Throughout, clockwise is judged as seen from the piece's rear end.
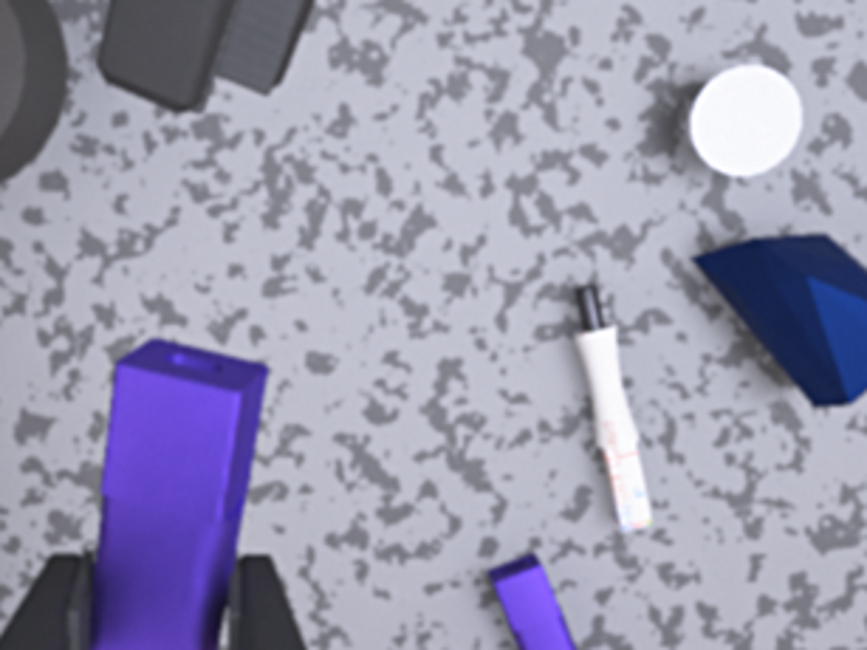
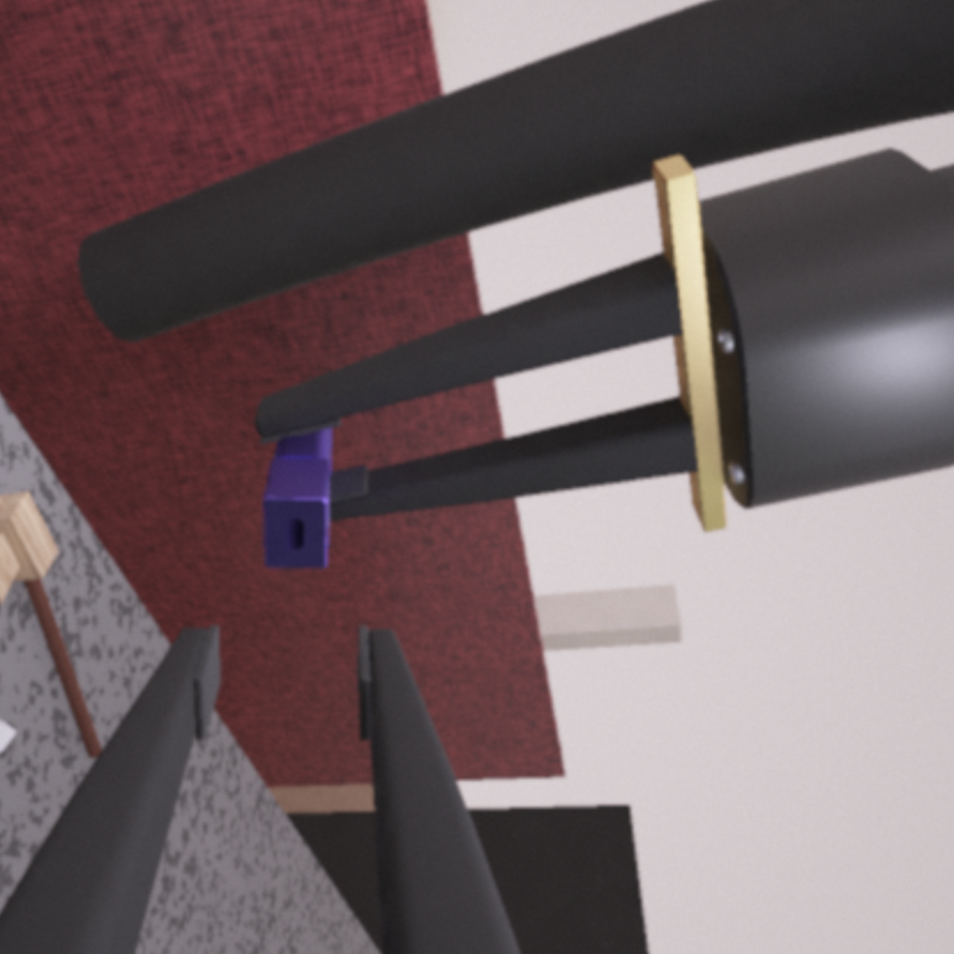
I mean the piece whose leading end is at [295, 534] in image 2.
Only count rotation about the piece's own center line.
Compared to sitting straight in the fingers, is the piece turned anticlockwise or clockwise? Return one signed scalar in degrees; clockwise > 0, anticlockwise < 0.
-18.3
